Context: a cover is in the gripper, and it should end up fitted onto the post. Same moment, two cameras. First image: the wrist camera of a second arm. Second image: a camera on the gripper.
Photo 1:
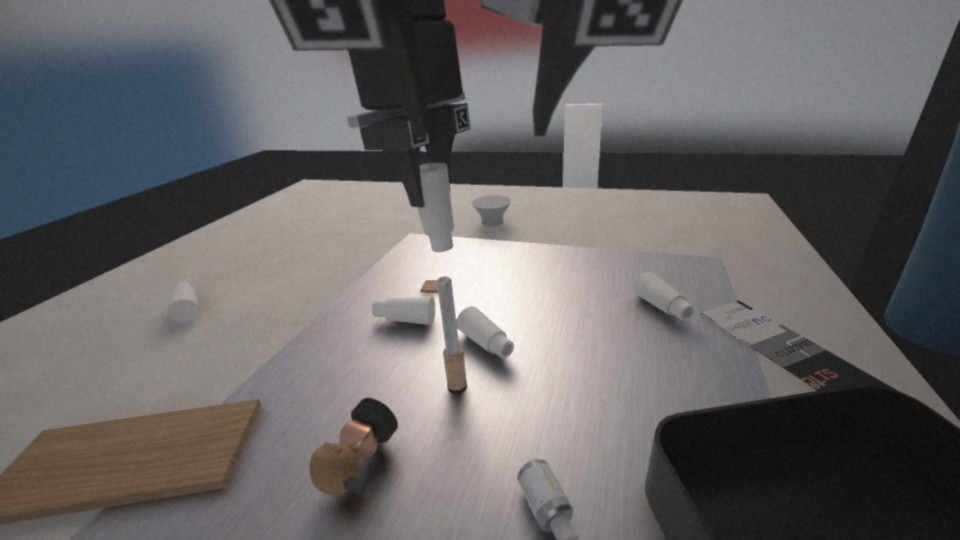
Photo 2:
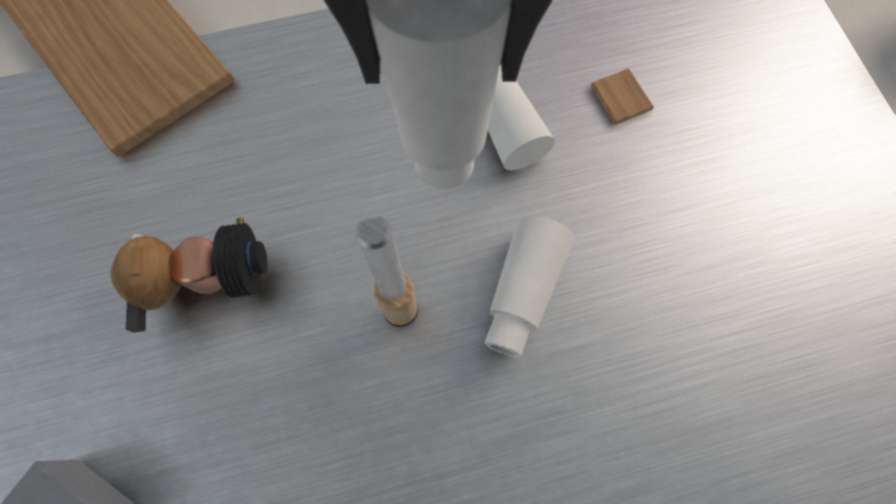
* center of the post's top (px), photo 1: (443, 279)
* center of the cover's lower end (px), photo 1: (442, 247)
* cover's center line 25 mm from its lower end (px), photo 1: (436, 216)
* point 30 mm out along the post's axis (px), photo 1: (439, 240)
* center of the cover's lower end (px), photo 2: (444, 164)
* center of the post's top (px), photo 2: (372, 230)
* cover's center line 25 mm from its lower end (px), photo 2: (442, 106)
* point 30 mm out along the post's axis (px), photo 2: (357, 185)
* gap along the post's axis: 11.6 mm
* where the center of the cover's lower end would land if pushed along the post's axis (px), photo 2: (444, 182)
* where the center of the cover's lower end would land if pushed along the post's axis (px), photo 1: (444, 261)
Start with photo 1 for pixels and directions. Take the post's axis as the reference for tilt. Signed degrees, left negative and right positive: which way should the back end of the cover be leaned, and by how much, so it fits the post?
+4°
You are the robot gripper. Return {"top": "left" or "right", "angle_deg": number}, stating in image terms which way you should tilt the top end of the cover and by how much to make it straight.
{"top": "right", "angle_deg": 4}
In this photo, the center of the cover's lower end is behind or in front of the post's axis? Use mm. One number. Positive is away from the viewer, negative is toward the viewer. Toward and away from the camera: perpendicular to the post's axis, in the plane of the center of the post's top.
26.1
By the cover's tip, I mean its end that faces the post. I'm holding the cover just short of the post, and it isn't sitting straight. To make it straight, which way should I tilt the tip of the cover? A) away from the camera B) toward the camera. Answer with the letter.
A
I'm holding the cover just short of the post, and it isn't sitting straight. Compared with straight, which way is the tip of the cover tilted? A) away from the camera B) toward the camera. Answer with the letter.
B
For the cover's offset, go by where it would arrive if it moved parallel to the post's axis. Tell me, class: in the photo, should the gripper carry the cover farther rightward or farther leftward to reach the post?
It should carry it farther leftward.
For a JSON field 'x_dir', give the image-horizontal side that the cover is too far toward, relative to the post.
right
